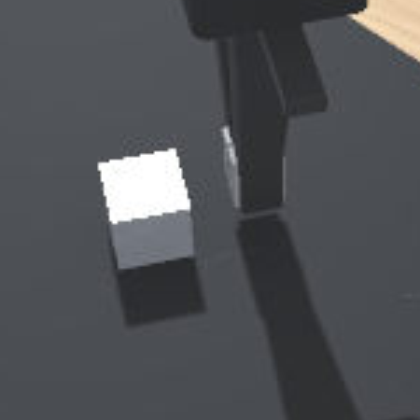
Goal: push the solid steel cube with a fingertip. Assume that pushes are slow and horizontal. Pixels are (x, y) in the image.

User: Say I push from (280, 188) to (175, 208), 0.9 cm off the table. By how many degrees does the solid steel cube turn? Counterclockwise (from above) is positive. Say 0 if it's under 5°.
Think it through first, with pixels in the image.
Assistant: In the image, it goes mostly left.
The center of mass is at (146, 209). Projected to the push's height, it's at (147, 214).
The push's line passes through the center of mass.
Pushing left, through the center of mass, slides it with almost no turn.
Answer: 0
